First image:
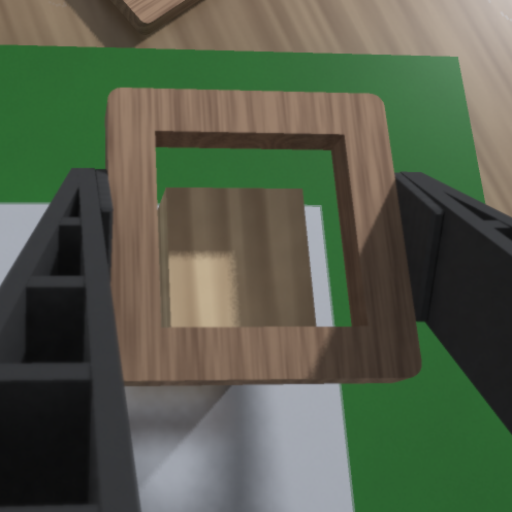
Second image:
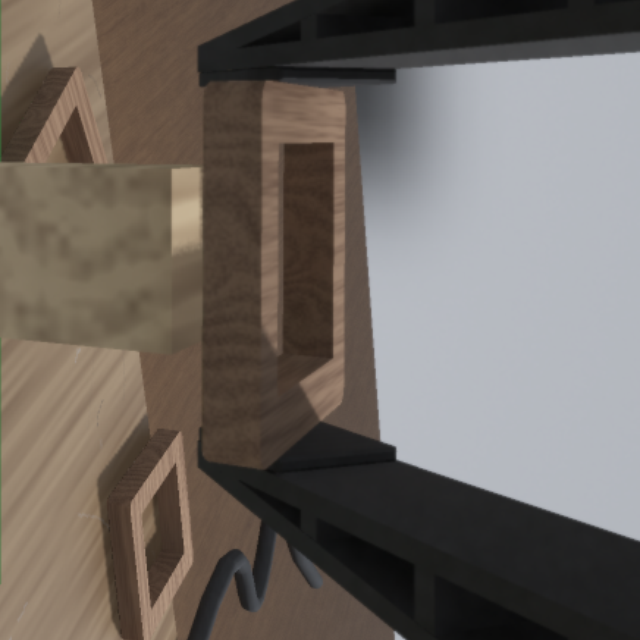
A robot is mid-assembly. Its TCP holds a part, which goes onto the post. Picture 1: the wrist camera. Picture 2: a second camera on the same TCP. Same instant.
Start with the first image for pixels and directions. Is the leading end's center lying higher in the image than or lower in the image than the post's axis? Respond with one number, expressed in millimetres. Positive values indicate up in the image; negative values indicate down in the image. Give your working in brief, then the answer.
Leading end at (248, 237), post at (239, 255)
Gap along the axis ≈ 6.8 mm
Pushed straight on, it lands at (239, 249)
Its miss has a component of 6.3 px up in the image
Scale that way ≈ 5.95 px/mm
Offset = 6.3 / 5.95 = 1.1 mm
Final answer: 1.1
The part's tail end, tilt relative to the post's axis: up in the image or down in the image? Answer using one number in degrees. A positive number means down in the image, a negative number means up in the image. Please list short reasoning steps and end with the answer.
Leading end at (248, 237)
10 mm back along its center line: (263, 219)
If it were straight, that would be at (262, 219)
The difference has a component of 0.0 px up in the image
At about 6.58 px/mm, that's 0.0 / 6.58 = 0.0 mm
Its tail end leans asin(0.0 / 10) = 0° that way
Final answer: 0
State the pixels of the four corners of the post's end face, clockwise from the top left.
(166, 187), (302, 188), (316, 327), (171, 328)
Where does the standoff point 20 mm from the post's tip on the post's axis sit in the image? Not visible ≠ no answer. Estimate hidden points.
(268, 219)
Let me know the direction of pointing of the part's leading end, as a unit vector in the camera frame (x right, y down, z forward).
[-0.10, 0.38, 0.92]
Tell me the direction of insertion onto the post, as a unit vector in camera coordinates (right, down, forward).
[-0.10, 0.38, 0.92]
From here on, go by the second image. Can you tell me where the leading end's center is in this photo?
(254, 256)
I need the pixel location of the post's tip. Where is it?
(200, 254)
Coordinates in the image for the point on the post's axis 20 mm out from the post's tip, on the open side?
(358, 262)
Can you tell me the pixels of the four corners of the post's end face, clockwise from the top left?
(171, 169), (226, 165), (226, 329), (171, 354)
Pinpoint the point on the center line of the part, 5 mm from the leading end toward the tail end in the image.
(293, 258)
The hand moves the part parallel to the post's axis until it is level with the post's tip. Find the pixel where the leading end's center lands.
(203, 253)
